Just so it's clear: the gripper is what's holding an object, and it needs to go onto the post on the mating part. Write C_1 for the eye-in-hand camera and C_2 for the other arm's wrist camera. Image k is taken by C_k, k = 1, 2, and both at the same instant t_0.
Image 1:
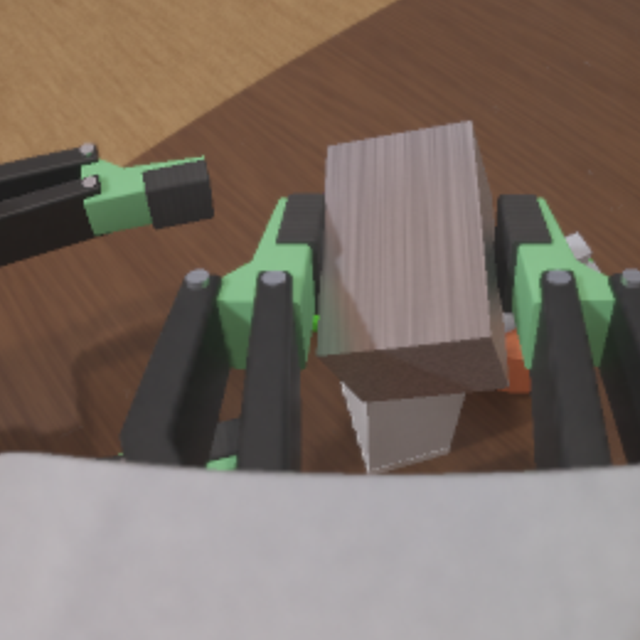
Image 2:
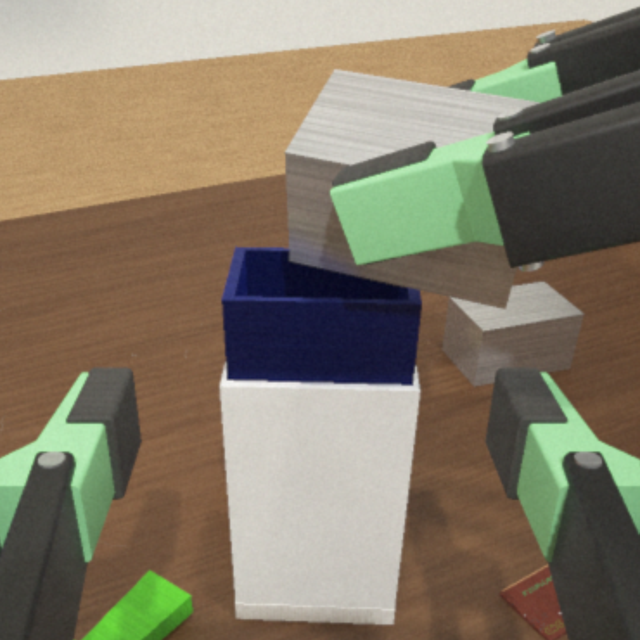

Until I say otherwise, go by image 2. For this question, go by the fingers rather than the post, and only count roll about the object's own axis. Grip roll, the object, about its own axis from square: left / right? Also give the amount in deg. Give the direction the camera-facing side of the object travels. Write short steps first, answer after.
Across its bottom, its midline runs from (312, 218) to (518, 261)
Square in the fingers, that would run from (312, 217) to (518, 261)
So it's rolled about 1° right
=> right, 1 degree

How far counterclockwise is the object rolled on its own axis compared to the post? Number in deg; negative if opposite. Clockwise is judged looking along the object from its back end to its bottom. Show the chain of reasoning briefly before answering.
Across its bottom, its midline runs from (312, 218) to (518, 261)
Matched to the post, that would run from (307, 238) to (518, 239)
So it's rolled about 17° clockwise
=> -17

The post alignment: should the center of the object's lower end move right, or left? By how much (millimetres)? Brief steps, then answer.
Bottom at (412, 238), post at (322, 273)
Gap along the axis ≈ 9.6 mm
Pushed straight on, it lands at (408, 272)
Its miss has a component of 86.3 px right
Scale that way ≈ 3.78 px/mm
Offset = 86.3 / 3.78 = 22.8 mm
=> left, 22.8 mm

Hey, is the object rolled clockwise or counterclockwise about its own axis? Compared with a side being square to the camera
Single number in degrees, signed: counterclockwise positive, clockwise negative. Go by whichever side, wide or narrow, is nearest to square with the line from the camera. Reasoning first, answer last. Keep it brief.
Across its bottom, its midline runs from (312, 218) to (518, 261)
Square to the camera, that would run from (308, 229) to (519, 249)
So it's rolled about 10° clockwise
=> -10

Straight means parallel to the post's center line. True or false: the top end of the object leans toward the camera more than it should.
True

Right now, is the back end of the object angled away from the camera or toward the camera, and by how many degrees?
Toward the camera, 17 degrees

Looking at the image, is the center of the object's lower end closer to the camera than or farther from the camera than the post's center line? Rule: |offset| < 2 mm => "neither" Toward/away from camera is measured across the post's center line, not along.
farther

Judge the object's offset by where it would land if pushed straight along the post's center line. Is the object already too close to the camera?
No
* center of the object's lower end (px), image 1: (431, 294)
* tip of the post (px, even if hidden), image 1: (397, 247)
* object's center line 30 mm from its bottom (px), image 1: (401, 235)
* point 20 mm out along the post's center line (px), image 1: (400, 202)
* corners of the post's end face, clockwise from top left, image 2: (235, 246), (412, 250), (422, 304), (221, 299)
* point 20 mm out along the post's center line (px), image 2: (324, 201)
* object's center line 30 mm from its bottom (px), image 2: (424, 136)
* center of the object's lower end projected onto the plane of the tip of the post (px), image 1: (429, 313)
